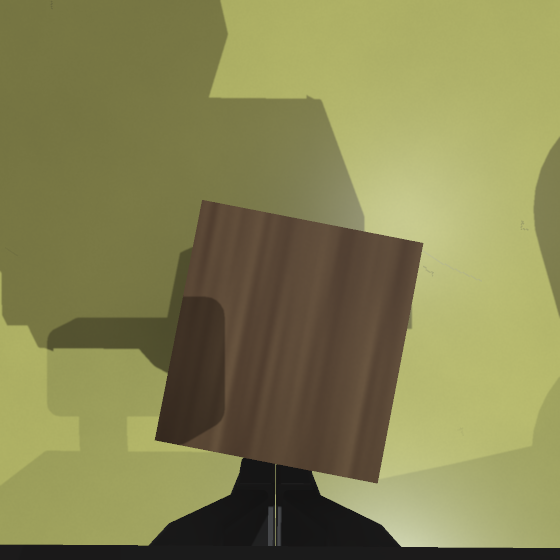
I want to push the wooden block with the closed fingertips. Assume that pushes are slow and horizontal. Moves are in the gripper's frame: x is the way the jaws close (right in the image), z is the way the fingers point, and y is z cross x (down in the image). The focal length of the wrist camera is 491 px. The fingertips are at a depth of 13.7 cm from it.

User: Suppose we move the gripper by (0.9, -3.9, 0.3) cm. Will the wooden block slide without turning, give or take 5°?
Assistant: No
